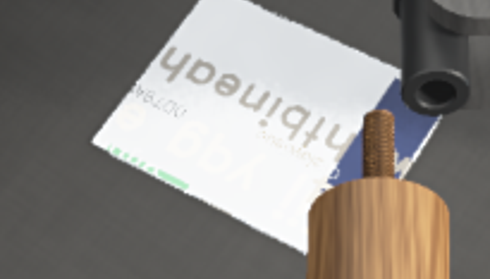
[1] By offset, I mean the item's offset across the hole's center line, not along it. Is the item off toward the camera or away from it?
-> toward
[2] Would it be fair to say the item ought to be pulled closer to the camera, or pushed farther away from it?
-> pushed
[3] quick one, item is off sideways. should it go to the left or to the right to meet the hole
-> to the right
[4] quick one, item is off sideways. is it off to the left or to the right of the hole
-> to the left
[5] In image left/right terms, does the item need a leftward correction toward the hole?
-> No
